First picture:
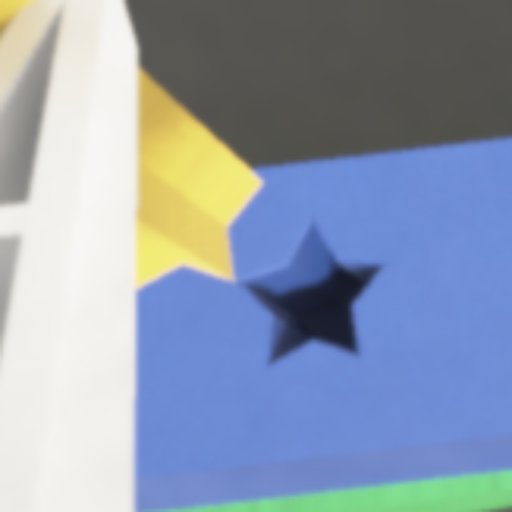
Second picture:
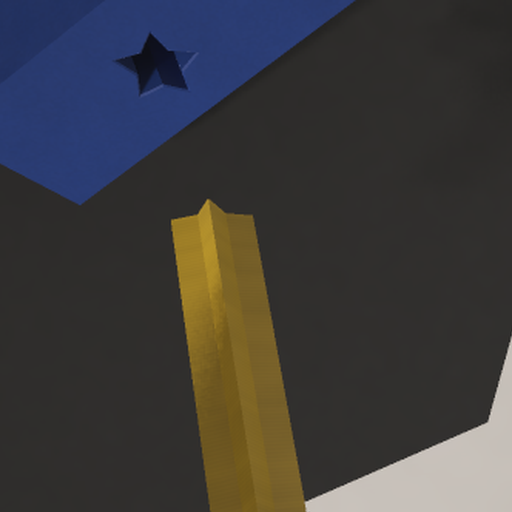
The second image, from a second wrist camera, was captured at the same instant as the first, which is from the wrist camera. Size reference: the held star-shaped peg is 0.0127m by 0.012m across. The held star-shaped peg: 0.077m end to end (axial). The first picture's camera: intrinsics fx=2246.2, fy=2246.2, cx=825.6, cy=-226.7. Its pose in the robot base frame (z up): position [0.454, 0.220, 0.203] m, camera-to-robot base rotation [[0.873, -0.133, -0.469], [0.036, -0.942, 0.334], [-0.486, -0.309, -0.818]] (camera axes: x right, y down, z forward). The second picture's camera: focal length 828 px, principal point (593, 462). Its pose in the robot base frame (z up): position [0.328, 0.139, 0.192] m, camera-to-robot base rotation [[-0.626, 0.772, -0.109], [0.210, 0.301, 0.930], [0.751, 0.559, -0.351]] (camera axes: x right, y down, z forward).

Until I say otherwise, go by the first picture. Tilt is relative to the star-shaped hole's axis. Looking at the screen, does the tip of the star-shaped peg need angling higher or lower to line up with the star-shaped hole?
Lower
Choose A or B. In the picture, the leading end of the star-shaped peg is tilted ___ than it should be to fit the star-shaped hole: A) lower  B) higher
B
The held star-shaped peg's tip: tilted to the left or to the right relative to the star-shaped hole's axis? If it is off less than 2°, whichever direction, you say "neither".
Left
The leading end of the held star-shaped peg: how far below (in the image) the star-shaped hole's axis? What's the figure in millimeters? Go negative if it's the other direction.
0.9
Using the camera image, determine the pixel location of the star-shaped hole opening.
(311, 296)
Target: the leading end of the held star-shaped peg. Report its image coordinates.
(181, 216)
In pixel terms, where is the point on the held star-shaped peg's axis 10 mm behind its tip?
(154, 197)
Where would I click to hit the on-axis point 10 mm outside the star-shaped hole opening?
(281, 275)
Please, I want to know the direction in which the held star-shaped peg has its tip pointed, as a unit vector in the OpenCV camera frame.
[-0.07, 0.33, 0.94]
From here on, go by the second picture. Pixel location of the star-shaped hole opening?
(158, 67)
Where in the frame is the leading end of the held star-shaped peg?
(214, 226)
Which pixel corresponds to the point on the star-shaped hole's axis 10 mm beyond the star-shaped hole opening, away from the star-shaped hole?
(173, 107)
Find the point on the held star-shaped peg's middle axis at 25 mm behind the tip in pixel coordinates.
(233, 349)
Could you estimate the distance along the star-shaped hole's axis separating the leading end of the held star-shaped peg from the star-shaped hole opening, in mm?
38.3
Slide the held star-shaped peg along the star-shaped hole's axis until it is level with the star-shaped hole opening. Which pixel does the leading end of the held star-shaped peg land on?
(154, 64)
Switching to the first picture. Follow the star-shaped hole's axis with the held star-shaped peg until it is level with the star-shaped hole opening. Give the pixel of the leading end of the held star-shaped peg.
(312, 306)
